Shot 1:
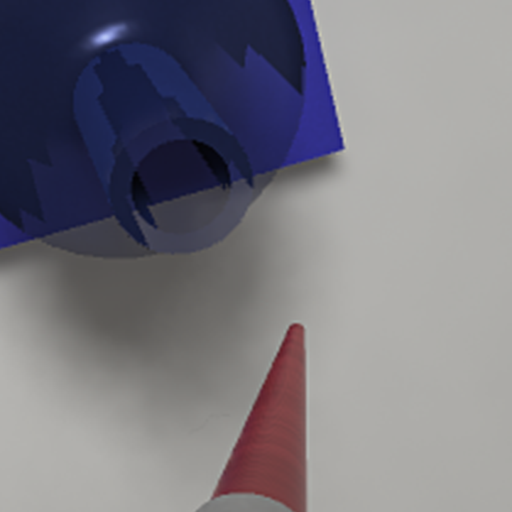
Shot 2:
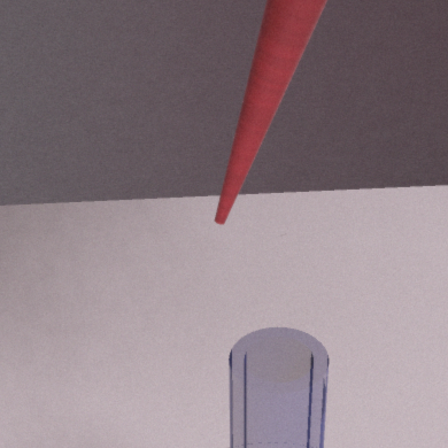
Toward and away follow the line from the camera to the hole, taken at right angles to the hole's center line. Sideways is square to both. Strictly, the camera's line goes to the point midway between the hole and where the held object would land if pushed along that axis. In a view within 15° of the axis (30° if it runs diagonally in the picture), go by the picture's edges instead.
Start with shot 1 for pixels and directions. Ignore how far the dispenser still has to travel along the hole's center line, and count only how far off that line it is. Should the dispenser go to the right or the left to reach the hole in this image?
The left

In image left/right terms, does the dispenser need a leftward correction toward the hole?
Yes

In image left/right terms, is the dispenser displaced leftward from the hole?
No

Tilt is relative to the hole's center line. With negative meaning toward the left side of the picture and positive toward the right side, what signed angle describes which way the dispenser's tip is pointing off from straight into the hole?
+17.5°

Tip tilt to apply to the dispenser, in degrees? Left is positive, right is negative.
+17.5°

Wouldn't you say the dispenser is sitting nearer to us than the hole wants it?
No

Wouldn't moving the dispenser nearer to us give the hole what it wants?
Yes
